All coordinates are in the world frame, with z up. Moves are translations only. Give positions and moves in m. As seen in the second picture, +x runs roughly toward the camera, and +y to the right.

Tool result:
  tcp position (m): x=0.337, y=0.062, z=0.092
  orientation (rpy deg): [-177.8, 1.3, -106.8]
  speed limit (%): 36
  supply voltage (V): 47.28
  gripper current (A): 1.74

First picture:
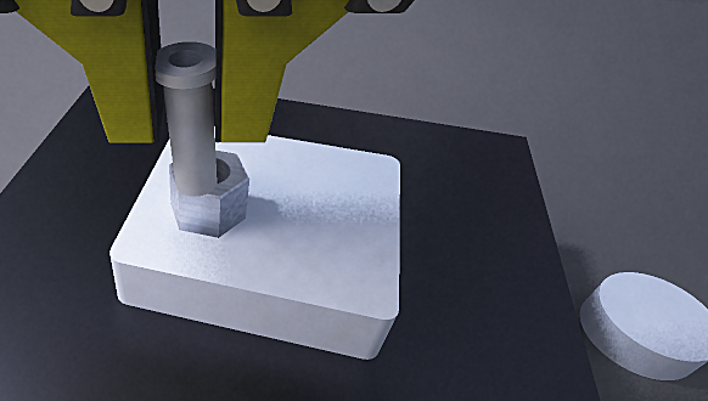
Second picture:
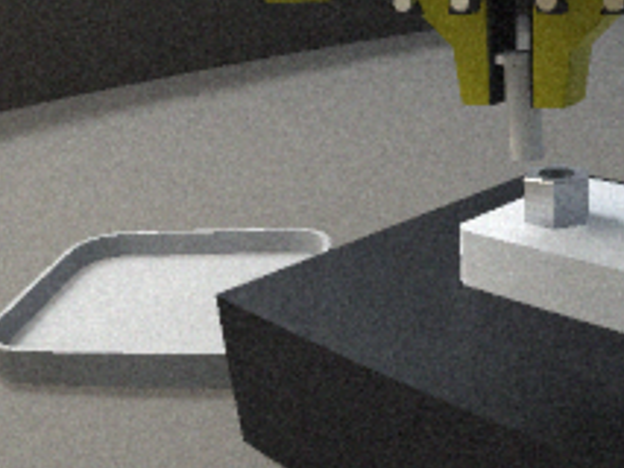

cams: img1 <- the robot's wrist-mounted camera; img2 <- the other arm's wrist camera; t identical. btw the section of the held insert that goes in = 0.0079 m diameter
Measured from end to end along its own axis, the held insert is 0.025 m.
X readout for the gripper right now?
0.337

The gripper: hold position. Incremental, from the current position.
x=0.000, y=0.000, z=0.000
